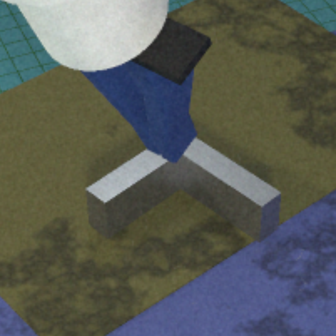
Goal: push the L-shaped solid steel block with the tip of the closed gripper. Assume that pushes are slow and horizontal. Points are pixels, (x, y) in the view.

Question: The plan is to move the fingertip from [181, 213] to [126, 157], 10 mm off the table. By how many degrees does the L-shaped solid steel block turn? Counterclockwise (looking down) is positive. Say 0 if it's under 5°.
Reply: -19
